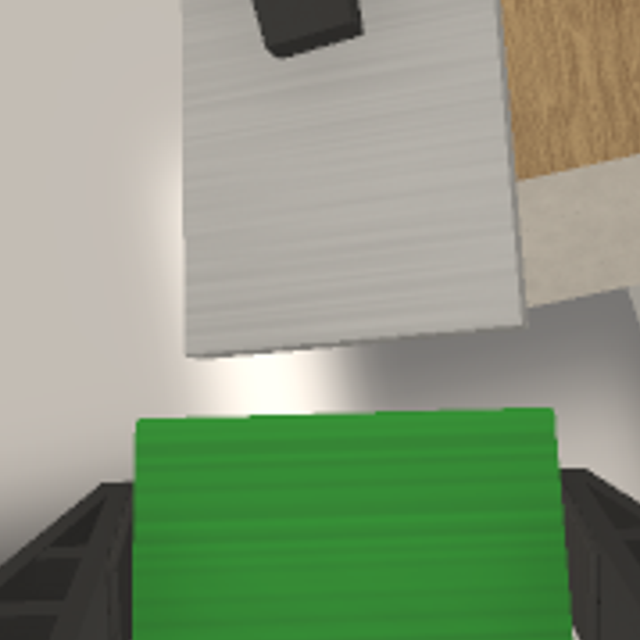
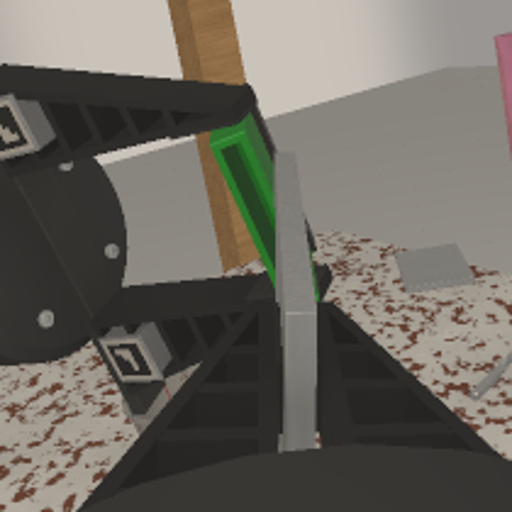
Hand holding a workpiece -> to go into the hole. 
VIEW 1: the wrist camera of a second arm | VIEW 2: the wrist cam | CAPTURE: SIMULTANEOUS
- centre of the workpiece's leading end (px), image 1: (350, 343)
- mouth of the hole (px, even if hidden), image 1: (344, 416)
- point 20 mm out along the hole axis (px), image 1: (339, 255)
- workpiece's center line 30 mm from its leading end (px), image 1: (340, 119)
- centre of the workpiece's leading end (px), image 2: (284, 243)
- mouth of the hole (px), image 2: (266, 227)
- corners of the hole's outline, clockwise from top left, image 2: (220, 149), (240, 141), (310, 299), (291, 306)
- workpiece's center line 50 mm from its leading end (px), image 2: (294, 376)
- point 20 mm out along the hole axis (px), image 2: (269, 266)
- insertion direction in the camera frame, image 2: [-0.06, -0.30, 0.95]
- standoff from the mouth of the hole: 9.3 mm
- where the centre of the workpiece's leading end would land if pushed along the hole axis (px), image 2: (282, 225)
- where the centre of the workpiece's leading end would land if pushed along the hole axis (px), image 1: (352, 418)
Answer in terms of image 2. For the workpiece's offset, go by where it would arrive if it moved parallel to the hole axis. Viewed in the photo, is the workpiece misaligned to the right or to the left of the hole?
Right
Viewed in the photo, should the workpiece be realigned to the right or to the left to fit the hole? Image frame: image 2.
Left
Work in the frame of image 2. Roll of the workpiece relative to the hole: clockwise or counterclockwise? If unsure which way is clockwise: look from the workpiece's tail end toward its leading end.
clockwise
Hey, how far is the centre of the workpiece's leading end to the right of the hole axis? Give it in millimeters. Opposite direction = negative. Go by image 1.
1.0
